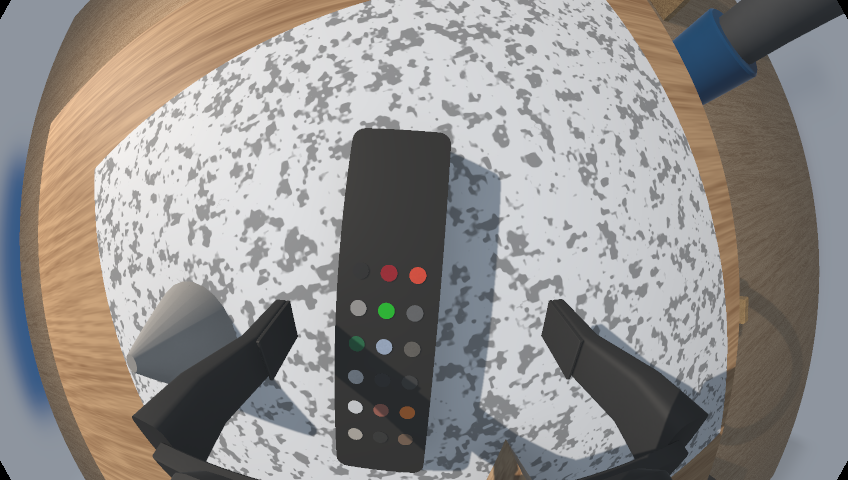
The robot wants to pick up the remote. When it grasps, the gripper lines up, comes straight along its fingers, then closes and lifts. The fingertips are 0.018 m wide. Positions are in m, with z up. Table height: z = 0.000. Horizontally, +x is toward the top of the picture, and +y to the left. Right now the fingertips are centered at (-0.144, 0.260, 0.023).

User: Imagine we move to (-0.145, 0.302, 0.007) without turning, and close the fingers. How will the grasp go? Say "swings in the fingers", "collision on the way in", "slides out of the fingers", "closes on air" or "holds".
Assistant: holds
